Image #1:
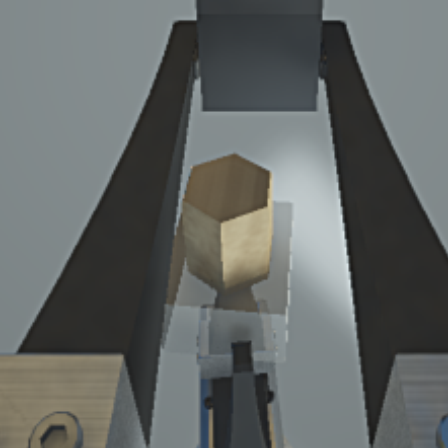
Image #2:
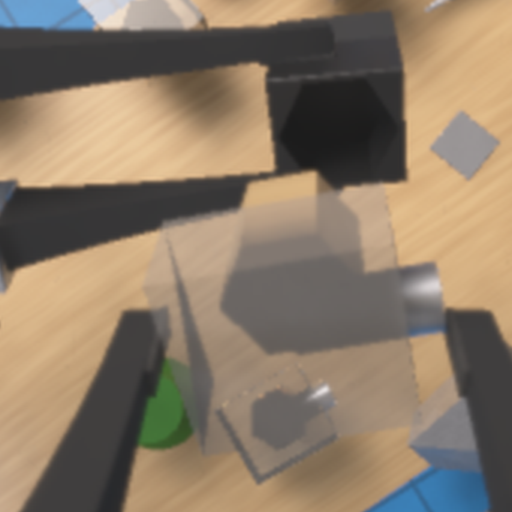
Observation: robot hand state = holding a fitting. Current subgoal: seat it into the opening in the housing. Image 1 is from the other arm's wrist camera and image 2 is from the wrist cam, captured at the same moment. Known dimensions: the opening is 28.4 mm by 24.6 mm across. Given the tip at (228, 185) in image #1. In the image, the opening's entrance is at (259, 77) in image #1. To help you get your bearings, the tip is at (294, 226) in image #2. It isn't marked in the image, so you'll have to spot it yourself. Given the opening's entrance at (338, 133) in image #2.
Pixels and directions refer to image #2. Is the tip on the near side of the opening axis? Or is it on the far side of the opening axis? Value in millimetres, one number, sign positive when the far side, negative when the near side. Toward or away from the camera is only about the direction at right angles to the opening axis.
+9.8
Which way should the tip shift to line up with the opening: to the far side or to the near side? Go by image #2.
Near side
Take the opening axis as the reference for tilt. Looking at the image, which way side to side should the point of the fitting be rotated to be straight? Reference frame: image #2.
Right
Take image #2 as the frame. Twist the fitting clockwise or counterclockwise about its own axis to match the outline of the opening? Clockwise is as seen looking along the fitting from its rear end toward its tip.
Clockwise
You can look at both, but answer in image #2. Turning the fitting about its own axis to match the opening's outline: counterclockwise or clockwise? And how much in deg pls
Clockwise, 6 deg
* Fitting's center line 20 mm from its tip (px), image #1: (230, 235)
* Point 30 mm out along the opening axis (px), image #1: (259, 163)
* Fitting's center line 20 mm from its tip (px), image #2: (292, 273)
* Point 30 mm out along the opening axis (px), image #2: (338, 187)
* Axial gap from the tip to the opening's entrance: 29.0 mm
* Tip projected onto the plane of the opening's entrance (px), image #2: (299, 171)
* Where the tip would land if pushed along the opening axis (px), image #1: (225, 98)
